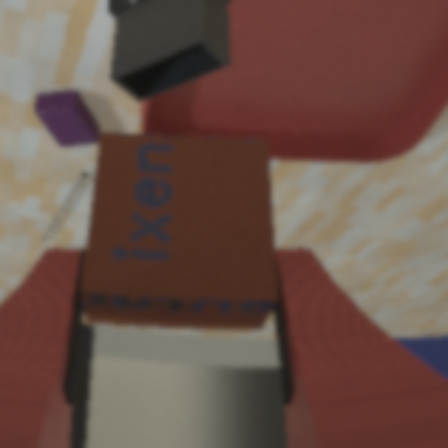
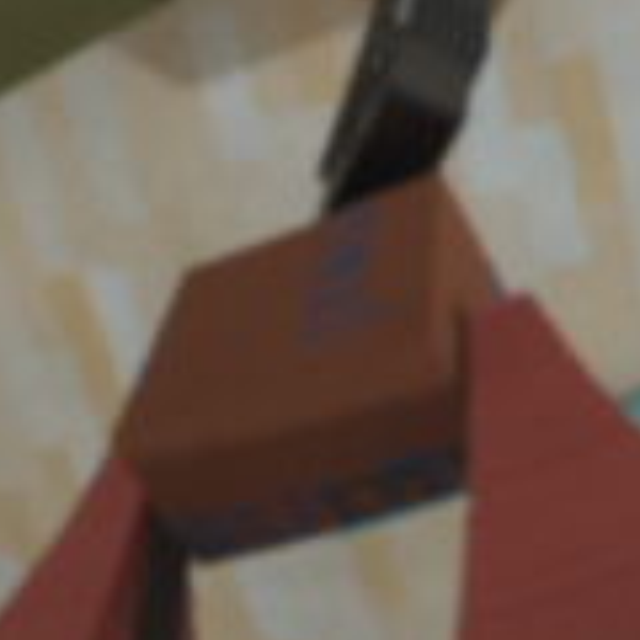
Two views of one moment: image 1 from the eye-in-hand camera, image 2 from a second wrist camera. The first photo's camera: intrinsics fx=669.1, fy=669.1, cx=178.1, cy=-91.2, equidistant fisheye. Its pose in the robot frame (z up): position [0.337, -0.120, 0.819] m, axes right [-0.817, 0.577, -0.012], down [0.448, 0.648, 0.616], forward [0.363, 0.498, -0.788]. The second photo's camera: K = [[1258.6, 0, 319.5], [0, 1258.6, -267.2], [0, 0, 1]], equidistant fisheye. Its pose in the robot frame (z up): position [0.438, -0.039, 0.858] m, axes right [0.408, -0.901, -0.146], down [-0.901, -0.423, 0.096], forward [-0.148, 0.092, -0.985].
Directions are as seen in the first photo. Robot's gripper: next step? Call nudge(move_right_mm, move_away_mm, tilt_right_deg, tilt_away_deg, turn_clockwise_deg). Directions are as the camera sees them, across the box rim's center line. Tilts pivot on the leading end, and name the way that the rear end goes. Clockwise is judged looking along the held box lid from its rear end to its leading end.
nudge(-2.1, 0.4, 1, 1, -38)
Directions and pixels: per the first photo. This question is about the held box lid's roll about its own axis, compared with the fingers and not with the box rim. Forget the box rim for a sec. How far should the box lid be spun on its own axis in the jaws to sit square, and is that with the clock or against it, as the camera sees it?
3 degrees against the clock
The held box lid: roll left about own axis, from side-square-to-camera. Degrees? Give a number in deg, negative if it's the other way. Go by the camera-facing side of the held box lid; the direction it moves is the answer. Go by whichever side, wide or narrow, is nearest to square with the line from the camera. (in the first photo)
-3
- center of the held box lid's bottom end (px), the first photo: (182, 159)
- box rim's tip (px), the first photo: (169, 72)
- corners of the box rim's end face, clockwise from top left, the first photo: (109, 79), (204, 38), (231, 64), (138, 102)
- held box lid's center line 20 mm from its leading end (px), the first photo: (178, 287)
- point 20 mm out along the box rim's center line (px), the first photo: (166, 182)
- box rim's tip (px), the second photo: (385, 182)
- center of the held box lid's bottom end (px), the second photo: (344, 281)
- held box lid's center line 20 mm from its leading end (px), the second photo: (313, 430)
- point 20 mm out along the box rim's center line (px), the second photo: (359, 291)
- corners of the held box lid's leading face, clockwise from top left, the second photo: (184, 267), (441, 167), (508, 290), (256, 381)
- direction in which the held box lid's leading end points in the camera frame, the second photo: [0.12, -0.11, 0.99]
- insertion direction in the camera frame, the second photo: [0.15, -0.10, 0.98]
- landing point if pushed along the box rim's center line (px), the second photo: (367, 194)
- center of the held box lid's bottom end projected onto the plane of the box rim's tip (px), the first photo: (182, 71)
